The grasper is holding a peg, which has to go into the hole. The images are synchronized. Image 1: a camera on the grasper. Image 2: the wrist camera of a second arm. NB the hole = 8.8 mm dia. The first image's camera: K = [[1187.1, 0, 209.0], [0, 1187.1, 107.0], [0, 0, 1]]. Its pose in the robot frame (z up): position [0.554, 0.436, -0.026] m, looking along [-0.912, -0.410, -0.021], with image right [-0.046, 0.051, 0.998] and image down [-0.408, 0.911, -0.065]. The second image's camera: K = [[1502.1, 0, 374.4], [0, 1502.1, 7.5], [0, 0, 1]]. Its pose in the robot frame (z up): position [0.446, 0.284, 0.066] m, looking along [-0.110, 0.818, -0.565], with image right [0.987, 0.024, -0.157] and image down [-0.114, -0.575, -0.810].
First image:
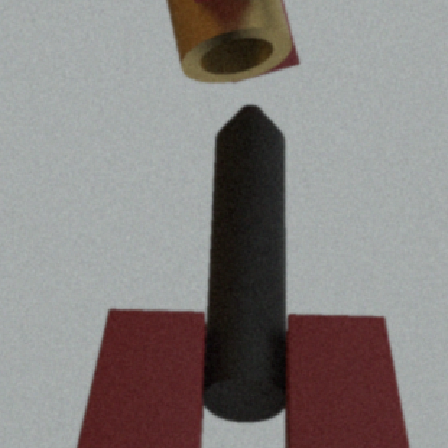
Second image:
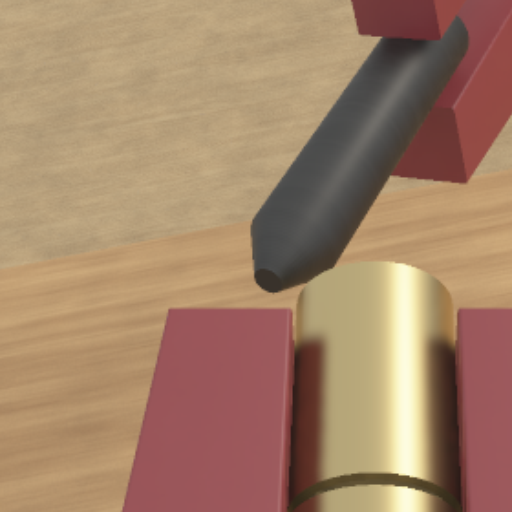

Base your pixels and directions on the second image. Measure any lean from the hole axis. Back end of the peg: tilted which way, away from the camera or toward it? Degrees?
Away from the camera, 9°
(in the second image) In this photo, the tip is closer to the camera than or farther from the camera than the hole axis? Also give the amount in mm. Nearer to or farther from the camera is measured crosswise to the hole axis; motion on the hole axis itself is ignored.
1.1 mm farther
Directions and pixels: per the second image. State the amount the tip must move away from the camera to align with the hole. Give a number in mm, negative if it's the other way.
-1.1
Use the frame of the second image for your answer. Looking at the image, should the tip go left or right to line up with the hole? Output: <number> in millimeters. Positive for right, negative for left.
9.2
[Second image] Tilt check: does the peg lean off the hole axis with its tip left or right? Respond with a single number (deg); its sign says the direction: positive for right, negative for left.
-23
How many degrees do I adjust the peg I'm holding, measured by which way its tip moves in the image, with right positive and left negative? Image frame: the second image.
23°
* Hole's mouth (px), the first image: (236, 56)
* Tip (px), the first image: (250, 112)
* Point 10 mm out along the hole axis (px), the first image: (255, 133)
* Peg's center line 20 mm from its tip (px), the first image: (248, 240)
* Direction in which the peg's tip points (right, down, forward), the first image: [0.04, -0.71, 0.70]
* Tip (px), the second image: (268, 281)
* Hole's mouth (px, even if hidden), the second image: (374, 308)
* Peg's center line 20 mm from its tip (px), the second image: (358, 144)
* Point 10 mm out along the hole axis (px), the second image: (374, 214)
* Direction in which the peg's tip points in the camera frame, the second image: [-0.38, 0.52, -0.76]
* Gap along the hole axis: 3.3 mm
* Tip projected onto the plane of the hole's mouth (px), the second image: (266, 313)
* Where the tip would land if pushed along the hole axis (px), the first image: (245, 88)
